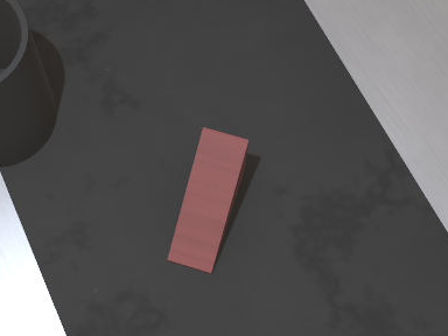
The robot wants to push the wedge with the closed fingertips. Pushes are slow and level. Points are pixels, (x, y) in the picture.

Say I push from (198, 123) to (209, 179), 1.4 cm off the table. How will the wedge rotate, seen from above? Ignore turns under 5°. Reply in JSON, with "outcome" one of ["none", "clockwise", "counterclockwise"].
{"outcome": "none"}

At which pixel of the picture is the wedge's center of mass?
(212, 190)

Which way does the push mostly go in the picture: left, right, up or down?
down
